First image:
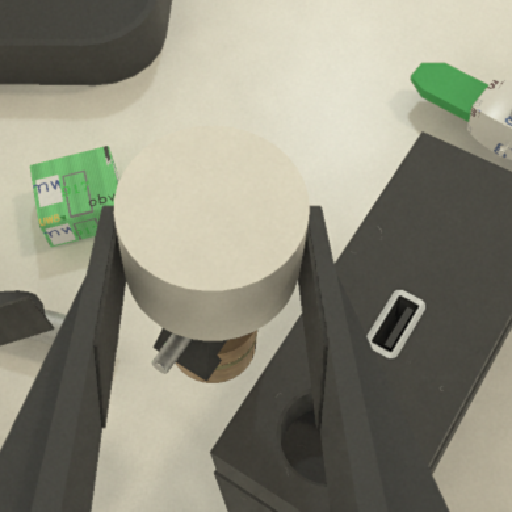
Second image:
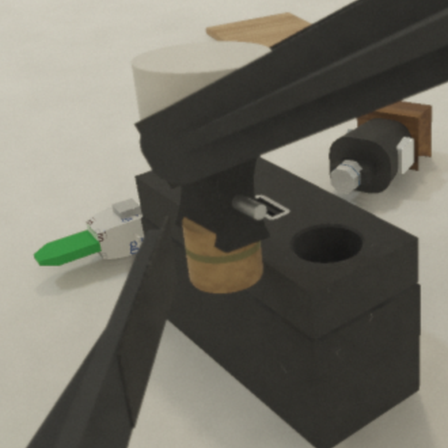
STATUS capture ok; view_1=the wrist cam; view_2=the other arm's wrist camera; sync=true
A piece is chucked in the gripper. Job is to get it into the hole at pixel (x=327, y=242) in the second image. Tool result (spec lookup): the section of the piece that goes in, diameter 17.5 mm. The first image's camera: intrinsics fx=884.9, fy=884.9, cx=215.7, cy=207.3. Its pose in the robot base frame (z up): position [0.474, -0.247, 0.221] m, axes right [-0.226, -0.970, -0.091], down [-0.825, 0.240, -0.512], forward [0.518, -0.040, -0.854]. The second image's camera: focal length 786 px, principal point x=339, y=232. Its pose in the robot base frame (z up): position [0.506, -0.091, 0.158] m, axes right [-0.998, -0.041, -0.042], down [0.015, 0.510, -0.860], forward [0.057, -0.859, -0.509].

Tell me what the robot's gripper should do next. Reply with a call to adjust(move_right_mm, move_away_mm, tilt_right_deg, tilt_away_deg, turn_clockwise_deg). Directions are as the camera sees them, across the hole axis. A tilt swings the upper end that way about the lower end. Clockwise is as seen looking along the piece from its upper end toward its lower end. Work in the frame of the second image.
adjust(25.6, 13.2, -1, -5, 0)
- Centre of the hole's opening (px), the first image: x=327, y=434
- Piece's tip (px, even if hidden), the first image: x=212, y=343
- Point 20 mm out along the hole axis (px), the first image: x=329, y=400
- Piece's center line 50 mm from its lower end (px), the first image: x=211, y=213
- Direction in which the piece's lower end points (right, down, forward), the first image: [0.00, 0.53, 0.85]
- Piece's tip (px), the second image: x=226, y=276
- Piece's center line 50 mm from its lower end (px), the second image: x=203, y=69
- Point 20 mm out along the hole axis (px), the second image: x=323, y=172
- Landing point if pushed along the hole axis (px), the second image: x=227, y=280
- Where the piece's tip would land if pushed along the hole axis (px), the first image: x=213, y=346
